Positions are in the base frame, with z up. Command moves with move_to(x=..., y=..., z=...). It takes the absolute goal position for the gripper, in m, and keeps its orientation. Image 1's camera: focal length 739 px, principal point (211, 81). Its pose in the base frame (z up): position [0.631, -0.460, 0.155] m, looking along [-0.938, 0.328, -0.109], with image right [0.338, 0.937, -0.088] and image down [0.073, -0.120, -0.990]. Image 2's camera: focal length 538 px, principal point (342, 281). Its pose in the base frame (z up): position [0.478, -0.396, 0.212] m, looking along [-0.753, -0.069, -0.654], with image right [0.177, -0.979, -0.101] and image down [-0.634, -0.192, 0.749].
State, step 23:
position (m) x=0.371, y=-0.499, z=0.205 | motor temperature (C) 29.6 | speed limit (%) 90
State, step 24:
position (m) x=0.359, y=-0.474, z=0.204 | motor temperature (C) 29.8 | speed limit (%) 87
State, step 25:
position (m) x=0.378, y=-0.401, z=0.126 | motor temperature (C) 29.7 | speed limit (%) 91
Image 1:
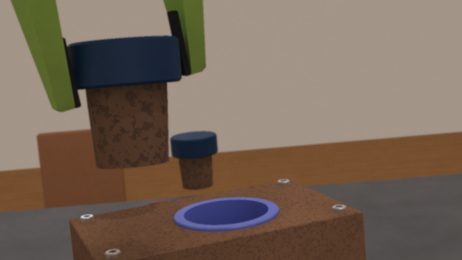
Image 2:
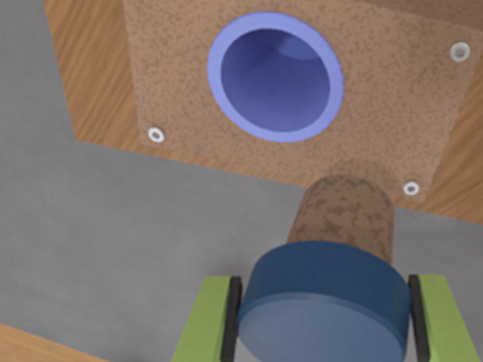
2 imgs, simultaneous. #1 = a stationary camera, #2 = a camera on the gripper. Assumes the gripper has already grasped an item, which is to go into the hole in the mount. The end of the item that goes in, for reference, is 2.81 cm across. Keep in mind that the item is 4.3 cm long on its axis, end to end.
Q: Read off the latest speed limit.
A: 91%
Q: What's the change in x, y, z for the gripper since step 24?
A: x=0.019, y=0.073, z=-0.078
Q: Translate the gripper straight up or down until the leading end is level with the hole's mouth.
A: move_to(x=0.378, y=-0.401, z=0.109)
